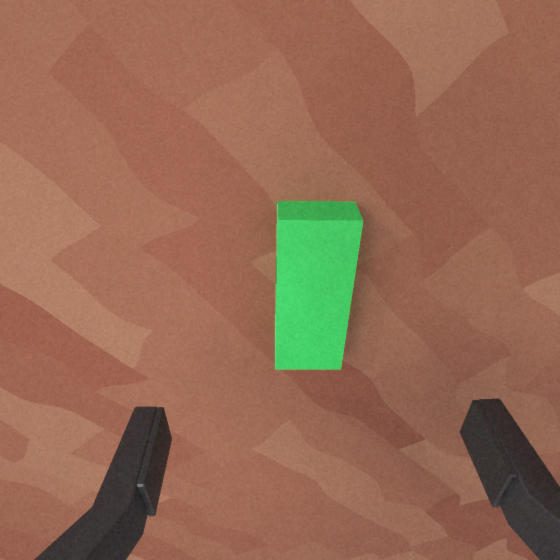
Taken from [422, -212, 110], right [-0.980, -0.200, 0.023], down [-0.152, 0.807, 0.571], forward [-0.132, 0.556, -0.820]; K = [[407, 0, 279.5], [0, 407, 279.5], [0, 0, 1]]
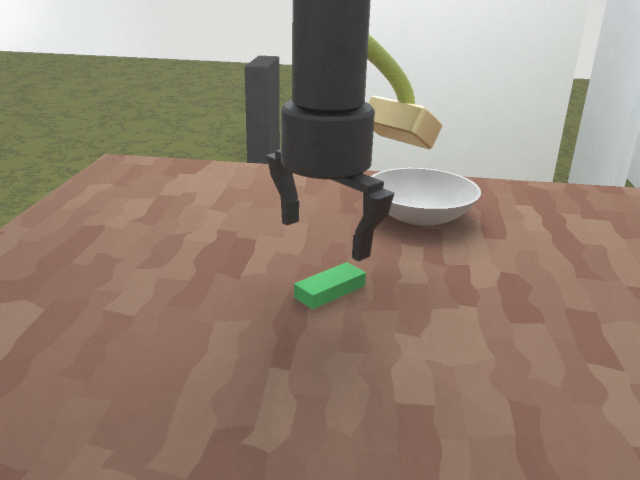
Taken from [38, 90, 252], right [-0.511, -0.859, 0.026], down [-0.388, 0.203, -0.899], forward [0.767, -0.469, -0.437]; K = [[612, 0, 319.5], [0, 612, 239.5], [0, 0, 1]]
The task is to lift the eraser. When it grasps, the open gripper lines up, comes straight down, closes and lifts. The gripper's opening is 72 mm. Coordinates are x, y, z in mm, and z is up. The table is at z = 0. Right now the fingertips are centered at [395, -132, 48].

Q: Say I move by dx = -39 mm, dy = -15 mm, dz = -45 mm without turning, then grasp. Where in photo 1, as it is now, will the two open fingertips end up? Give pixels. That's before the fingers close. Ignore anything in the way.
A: [320, 286] and [540, 282]

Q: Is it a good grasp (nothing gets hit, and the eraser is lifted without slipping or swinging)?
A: No

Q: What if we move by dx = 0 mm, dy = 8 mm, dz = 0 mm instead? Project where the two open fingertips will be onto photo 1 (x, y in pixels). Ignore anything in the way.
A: [167, 442] and [450, 435]

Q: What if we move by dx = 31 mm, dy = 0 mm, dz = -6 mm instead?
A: [41, 388] and [338, 382]

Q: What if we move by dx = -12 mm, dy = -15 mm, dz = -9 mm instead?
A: [229, 358] and [522, 352]

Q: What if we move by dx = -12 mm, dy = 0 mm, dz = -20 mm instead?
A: [226, 367] and [476, 361]

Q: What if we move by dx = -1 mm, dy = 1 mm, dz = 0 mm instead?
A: [173, 426] and [467, 419]

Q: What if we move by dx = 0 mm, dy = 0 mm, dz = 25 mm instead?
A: [141, 536] and [516, 526]
